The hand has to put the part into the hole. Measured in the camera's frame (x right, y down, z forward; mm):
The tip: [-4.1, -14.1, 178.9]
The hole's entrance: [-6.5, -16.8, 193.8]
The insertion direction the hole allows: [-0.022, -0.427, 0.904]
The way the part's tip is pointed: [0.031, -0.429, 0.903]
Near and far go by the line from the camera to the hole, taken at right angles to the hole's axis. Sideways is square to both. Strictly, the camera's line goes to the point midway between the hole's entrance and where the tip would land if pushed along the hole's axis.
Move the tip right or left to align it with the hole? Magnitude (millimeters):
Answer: 2.1 mm left
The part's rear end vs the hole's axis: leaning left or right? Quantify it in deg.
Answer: 3° left
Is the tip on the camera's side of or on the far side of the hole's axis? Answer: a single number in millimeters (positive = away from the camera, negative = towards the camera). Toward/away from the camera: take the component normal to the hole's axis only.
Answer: -3.9
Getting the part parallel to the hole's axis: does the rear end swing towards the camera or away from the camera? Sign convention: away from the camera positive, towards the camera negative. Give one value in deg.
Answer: 0
